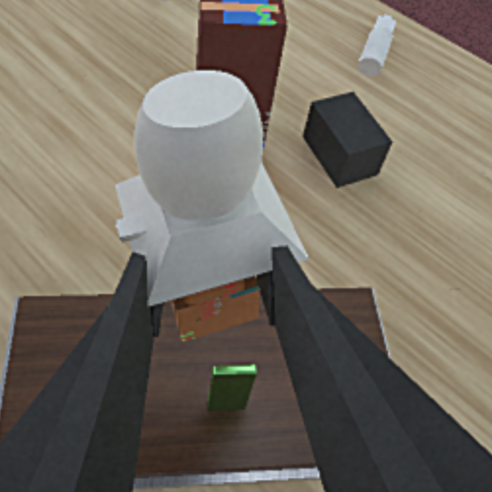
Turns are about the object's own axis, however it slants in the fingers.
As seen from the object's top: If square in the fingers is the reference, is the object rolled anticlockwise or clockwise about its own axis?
Anticlockwise
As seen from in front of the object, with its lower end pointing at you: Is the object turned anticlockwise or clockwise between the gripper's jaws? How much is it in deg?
13 deg clockwise
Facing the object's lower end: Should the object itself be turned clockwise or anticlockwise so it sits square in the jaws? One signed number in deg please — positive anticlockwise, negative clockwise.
+13
